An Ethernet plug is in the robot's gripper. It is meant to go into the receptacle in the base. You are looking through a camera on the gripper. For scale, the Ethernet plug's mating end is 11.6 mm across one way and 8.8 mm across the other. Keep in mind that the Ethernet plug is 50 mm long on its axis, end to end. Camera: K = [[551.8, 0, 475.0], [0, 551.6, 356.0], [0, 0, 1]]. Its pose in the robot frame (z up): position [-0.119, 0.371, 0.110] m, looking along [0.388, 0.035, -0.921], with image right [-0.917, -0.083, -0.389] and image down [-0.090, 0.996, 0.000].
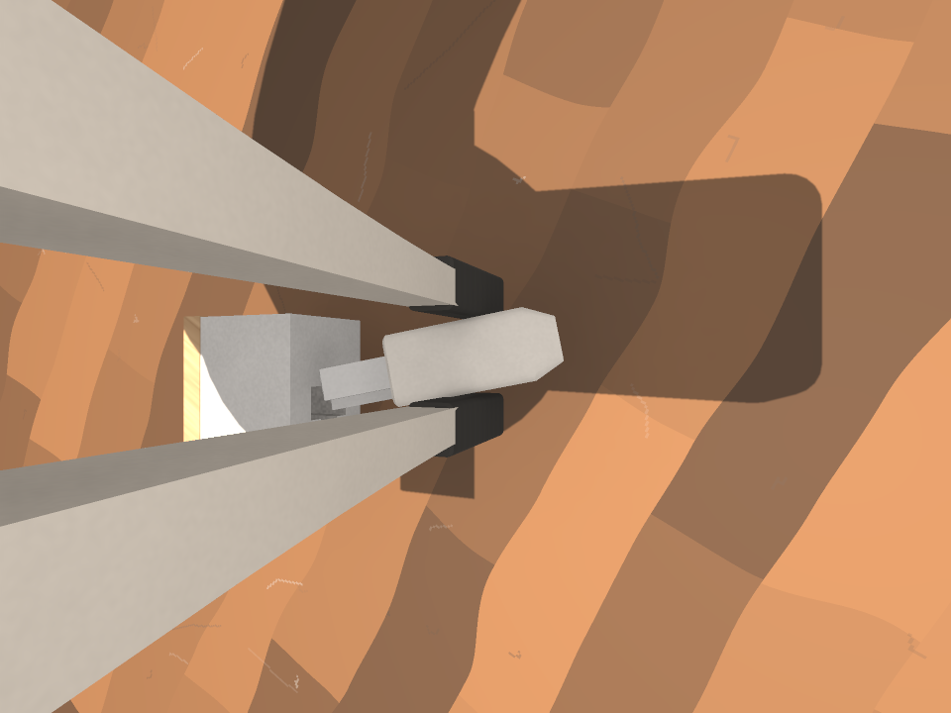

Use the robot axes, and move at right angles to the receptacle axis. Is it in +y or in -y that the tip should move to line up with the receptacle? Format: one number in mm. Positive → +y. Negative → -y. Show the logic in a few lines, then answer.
Move down in the image ≈ 3.7 mm, along [-0.09, 0.99, 0.08]
Move away from the camera ≈ 3.6 mm, along [-0.01, 0.08, -1.00]
y: 3.7 × 0.99 + 3.6 × 0.08 = 4.0 mm
Answer: 4.0
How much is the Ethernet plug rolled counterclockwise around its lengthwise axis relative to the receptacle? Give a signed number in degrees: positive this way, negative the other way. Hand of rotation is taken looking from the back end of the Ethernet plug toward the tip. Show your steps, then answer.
Across its tip, its midline runs from [328, 364] to [335, 404]
Matched to the receptacle, that would run from [328, 364] to [335, 404]
So it's rolled about 0°
Answer: 0
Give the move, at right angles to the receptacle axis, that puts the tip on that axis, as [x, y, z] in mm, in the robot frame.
[-0.4, 4.0, -3.3]
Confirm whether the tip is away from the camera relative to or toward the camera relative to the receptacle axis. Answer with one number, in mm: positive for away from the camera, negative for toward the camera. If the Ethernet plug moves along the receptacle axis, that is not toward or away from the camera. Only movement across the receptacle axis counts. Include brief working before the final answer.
Tip at [331, 384], receptacle at [329, 401]
Gap along the axis ≈ 3.2 mm
Pushed straight in, it lands at [319, 384]
Its miss has a component of 10.3 px toward the camera
Scale that way ≈ 2.87 px/mm
Offset = 10.3 / 2.87 = 3.6 mm
Answer: -3.6
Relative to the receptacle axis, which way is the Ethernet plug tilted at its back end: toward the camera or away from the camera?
Away
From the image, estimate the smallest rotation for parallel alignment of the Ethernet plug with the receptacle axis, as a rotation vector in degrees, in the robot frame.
[-1, 16, -11]
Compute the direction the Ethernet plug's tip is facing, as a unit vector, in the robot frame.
[0.92, 0.28, 0.27]
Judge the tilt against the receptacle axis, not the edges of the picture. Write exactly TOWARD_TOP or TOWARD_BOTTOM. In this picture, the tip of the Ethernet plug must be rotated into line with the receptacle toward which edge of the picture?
TOWARD_TOP
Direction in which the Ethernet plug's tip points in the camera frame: [-0.97, 0.19, 0.12]
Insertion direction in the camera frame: [-0.92, 0.00, 0.39]
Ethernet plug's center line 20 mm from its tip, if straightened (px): [412, 386]
